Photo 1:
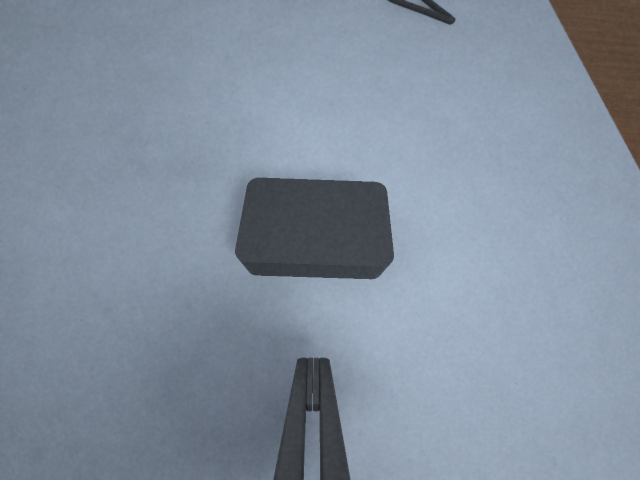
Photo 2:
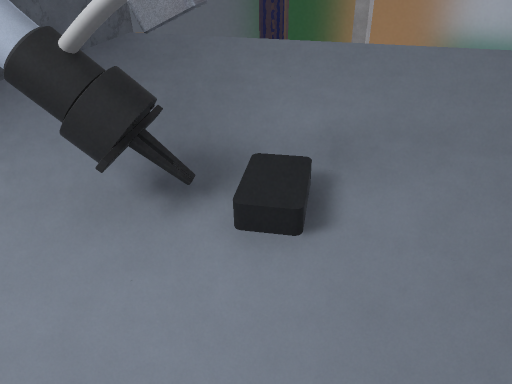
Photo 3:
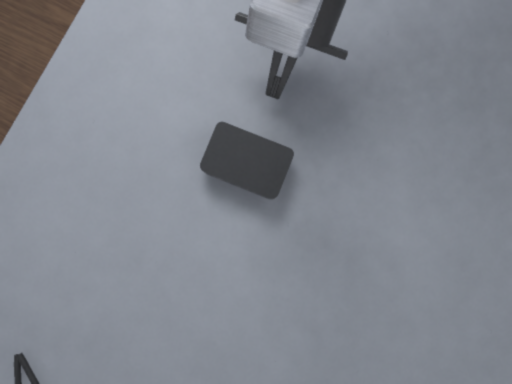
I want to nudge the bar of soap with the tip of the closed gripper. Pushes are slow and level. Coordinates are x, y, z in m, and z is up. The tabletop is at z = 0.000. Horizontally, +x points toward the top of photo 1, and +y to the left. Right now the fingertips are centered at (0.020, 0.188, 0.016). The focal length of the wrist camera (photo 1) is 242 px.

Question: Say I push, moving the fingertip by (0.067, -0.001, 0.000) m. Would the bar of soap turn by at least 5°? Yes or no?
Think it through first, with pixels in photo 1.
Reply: The push goes from (313, 360) to (315, 229).
In photo 1, it goes mostly up.
The center of mass is at (315, 228).
The push's line passes through the center of mass.
Pushing up, through the center of mass, slides it with almost no turn.
Answer: No
